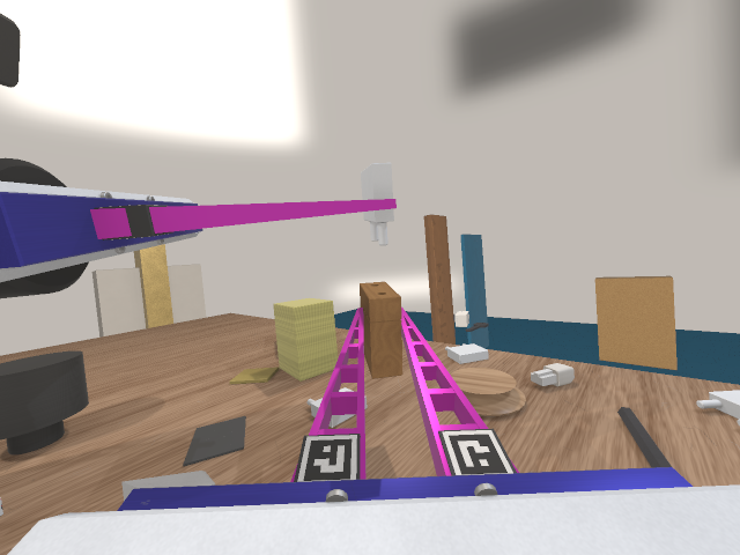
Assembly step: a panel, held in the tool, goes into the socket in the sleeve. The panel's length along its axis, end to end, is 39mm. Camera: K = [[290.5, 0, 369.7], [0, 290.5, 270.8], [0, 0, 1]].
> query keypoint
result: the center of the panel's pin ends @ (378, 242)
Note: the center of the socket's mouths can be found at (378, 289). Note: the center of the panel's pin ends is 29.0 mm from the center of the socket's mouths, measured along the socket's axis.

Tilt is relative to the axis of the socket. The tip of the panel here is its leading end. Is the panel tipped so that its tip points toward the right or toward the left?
Its tip points toward the right.

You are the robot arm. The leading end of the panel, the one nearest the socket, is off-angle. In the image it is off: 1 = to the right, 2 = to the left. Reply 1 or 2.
1

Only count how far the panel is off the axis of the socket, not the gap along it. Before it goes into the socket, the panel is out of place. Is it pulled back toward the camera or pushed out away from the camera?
Pulled back

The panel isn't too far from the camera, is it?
No, it isn't.

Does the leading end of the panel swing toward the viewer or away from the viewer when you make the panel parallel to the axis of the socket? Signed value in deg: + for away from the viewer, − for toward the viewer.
-2.3

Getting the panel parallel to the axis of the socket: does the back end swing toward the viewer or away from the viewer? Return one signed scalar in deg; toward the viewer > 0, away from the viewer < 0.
-2.3
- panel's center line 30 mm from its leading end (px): (375, 186)
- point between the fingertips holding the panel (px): (385, 204)
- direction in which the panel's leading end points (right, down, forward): [0.07, 0.97, 0.22]
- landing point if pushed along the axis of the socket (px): (380, 293)
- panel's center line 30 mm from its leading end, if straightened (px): (377, 186)
